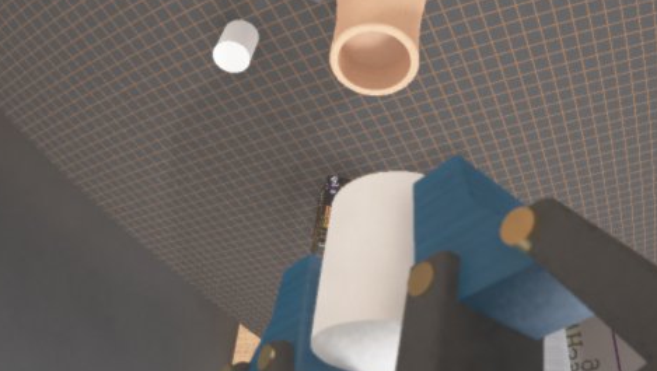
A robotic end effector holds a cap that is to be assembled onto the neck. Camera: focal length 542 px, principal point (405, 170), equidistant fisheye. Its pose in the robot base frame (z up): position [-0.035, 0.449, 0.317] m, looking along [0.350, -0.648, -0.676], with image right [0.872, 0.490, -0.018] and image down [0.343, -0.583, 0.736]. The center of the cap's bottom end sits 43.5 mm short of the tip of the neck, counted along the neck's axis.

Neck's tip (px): (374, 61)
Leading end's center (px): (401, 215)
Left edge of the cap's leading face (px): (331, 209)
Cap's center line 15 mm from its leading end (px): (396, 286)
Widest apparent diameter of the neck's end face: 86 px
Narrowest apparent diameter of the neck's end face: 69 px
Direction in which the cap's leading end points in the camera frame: [0.05, -0.76, 0.65]
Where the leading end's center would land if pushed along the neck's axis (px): (405, 72)
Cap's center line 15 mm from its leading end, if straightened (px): (399, 285)

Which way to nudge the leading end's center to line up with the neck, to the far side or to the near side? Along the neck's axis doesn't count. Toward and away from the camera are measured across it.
Near side

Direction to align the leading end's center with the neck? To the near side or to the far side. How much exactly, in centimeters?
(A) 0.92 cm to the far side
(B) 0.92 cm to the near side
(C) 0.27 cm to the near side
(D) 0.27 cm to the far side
C

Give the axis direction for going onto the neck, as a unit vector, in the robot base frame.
[0.00, 0.00, -1.00]

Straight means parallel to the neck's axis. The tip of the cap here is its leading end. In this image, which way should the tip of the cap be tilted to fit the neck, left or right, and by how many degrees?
Left, 1.6 degrees

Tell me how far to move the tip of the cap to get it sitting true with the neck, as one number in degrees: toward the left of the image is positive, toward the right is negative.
1.6°

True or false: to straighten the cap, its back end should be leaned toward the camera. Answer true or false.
true

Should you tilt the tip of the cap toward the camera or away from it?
away

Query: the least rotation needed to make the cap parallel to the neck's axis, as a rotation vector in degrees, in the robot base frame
[-2, 1, 0]

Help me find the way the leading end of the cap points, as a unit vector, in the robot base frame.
[0.01, 0.04, -1.00]

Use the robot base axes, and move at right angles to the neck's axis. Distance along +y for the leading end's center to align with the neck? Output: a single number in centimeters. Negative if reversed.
-0.08
